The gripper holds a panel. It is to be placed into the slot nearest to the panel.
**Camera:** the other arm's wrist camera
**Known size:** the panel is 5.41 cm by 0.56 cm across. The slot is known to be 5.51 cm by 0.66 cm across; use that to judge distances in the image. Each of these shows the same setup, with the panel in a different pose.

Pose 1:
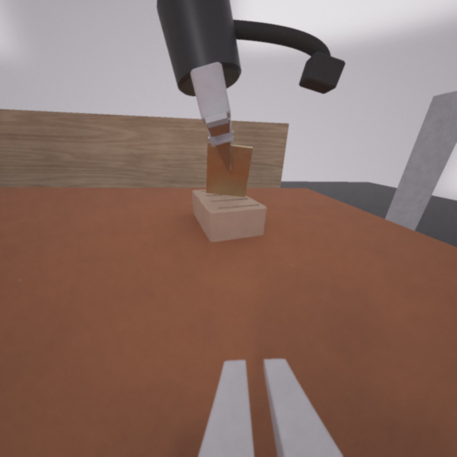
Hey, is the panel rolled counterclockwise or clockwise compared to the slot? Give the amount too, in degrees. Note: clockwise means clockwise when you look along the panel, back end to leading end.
clockwise, 21.5°
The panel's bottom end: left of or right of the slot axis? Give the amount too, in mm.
left, 6.8 mm
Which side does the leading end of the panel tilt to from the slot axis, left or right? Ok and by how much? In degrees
left, 4.2°
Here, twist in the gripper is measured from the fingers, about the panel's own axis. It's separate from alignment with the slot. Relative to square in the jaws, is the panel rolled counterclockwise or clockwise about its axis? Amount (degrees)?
counterclockwise, 0.5°
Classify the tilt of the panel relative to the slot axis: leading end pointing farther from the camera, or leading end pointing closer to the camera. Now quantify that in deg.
farther, 11.0°
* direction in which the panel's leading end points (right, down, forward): [-0.10, 0.81, 0.57]

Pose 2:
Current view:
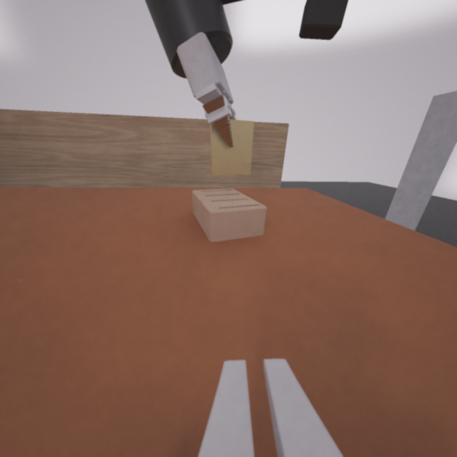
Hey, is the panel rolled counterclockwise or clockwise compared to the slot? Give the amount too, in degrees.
0.0°
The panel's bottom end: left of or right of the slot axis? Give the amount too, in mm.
0.0 mm
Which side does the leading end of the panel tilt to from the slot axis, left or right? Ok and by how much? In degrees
0.0°
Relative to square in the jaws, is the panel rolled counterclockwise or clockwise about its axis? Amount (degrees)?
counterclockwise, 30.5°
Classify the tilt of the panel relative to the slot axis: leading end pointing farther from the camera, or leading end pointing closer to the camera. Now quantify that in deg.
0.0°
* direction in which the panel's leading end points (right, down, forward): [-0.03, 0.91, 0.41]
